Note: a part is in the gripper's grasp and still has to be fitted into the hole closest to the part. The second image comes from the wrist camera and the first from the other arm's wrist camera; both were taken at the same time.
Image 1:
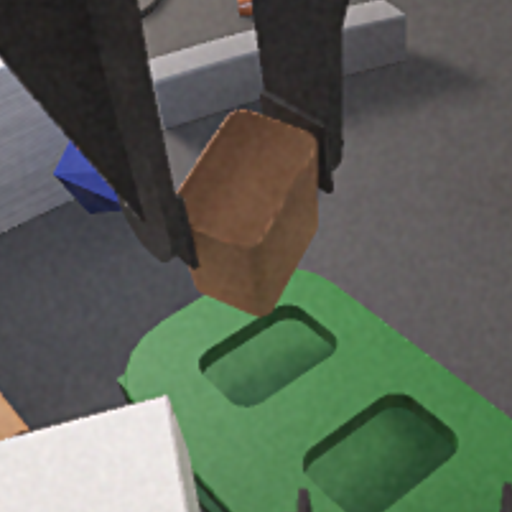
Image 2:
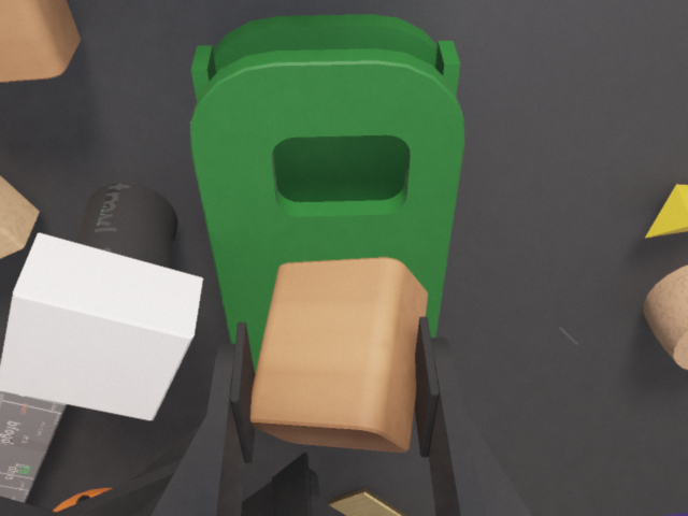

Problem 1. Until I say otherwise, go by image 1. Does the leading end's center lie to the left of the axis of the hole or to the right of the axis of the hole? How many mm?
2 mm right
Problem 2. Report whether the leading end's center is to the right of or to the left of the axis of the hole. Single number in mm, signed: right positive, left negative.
+2
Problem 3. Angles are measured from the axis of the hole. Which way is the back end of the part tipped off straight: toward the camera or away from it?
The back end is tipped toward the camera.
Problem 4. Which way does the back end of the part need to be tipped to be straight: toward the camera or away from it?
The back end needs to be tipped away from the camera.
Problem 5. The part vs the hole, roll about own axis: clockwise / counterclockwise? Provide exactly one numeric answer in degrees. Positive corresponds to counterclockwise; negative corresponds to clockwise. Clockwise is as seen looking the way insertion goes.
+24
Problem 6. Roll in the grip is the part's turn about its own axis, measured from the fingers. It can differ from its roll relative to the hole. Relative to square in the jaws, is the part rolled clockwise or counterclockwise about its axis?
Counterclockwise
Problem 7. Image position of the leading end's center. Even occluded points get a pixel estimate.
(256, 253)
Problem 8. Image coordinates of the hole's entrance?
(267, 352)
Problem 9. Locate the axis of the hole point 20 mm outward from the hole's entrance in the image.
(254, 285)
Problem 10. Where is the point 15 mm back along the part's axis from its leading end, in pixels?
(250, 214)
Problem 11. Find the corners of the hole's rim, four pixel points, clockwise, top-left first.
(189, 361), (289, 298), (347, 344), (243, 415)
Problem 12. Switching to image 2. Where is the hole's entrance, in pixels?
(341, 178)
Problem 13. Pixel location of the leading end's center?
(353, 279)
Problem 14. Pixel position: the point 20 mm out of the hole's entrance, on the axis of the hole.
(344, 244)
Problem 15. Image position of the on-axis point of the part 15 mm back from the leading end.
(340, 359)
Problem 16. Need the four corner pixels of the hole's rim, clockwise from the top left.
(269, 137), (412, 134), (405, 213), (277, 217)
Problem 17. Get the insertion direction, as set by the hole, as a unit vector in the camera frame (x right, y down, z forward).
[-0.03, -0.72, 0.70]
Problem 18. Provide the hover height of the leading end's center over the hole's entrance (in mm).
28
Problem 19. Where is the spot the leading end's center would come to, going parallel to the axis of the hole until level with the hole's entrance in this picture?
(347, 181)
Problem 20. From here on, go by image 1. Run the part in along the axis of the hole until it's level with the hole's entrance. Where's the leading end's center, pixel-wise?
(275, 352)
